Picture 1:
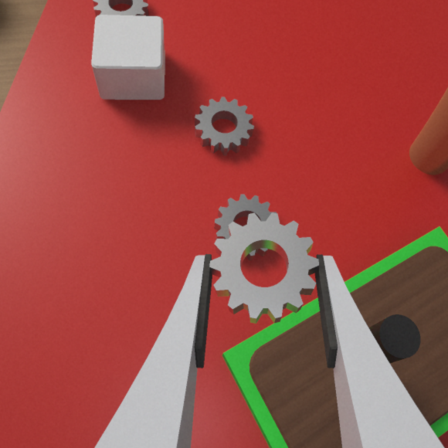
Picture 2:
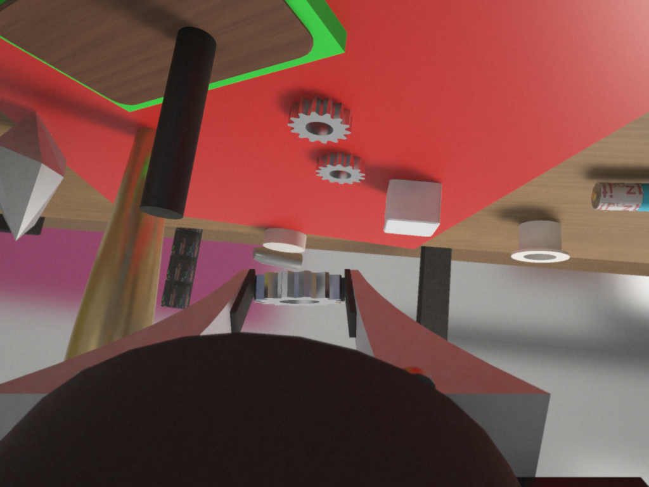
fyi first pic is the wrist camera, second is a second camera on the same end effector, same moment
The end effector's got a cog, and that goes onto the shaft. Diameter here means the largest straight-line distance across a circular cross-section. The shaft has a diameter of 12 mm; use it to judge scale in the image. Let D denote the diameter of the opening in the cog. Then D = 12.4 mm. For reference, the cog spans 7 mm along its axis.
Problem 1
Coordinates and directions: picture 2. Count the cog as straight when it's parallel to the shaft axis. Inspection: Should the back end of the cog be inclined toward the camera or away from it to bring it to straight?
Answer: The back end should be inclined 2° away from the camera.
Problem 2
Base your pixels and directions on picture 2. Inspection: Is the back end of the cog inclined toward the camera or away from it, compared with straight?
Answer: The back end is inclined 2° toward the camera.
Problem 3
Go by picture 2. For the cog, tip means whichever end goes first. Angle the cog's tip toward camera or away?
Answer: toward
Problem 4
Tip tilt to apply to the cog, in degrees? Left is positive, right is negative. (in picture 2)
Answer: -6°
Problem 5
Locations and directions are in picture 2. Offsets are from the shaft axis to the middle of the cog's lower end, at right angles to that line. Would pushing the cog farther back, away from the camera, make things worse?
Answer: Yes
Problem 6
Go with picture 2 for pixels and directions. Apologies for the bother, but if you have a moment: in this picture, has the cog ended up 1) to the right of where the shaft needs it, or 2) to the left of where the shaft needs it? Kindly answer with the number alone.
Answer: 1
